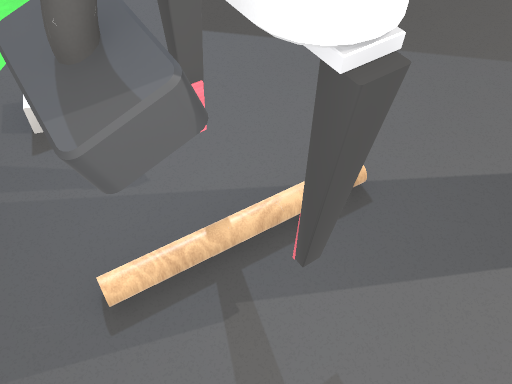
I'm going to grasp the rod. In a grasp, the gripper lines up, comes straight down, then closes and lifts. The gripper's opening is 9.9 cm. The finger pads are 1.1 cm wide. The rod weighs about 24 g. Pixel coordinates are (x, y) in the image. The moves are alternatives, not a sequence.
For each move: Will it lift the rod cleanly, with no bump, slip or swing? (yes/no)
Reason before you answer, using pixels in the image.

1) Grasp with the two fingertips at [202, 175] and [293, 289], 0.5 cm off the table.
Way in: clear.
The fingers overlap it by 1.2 cm from their tips.
Width at the pads: 1.7 cm
Once gripped, the pads press on it head-on.
Weight: about 24 g
Center of mass: [244, 224], 0.0 cm horizontally from the middle of where it's gripped
The pads can hold that.
Answer: yes

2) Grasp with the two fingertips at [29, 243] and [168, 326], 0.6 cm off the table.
Way in: clear.
The fingers overlap it by 1.1 cm from their tips.
They meet a corner or a slope.
That's too steep for friction to hold.
Answer: no
